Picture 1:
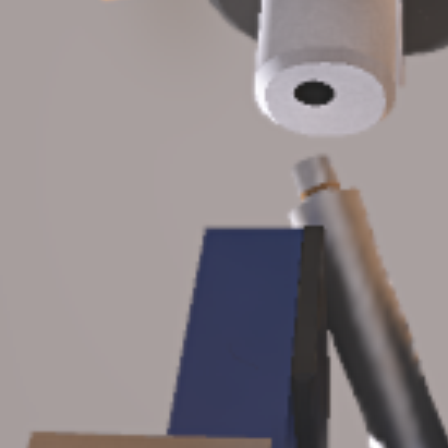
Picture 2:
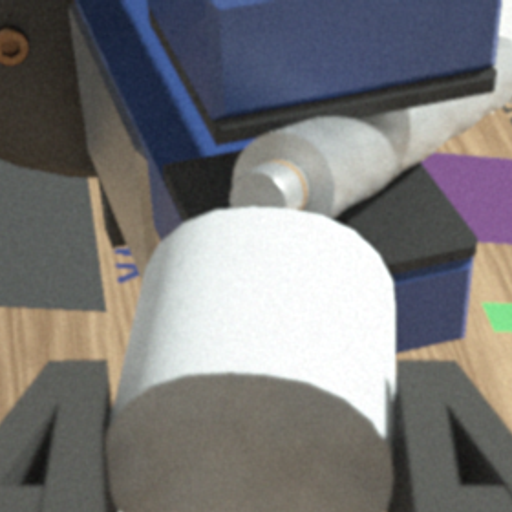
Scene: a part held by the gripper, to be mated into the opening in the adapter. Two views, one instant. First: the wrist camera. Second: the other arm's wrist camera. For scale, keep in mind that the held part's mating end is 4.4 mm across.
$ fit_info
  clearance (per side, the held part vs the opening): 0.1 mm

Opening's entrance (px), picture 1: [314, 93]
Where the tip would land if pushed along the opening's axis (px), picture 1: [313, 93]
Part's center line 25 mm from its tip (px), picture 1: [389, 385]
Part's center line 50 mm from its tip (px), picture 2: [448, 95]
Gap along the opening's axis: 9.2 mm
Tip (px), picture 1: [310, 162]
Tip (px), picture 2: [258, 202]
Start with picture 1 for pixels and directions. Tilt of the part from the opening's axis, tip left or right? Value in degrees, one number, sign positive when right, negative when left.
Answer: -21
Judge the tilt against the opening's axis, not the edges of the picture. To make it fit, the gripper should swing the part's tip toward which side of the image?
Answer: Right
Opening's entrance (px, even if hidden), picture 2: [246, 285]
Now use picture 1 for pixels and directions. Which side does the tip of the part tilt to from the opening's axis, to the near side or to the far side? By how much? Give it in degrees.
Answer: Near side, 18°
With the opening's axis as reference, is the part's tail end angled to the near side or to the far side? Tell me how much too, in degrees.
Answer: Far side, 18°
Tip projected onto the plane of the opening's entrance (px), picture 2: [246, 284]
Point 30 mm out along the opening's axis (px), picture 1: [304, 341]
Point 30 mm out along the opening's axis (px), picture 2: [278, 56]
